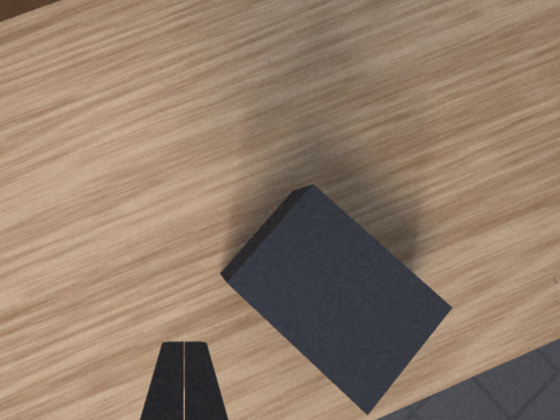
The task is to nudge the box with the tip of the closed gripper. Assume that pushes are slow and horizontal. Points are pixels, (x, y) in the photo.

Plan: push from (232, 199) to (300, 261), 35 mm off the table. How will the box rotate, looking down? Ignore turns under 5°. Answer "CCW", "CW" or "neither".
neither
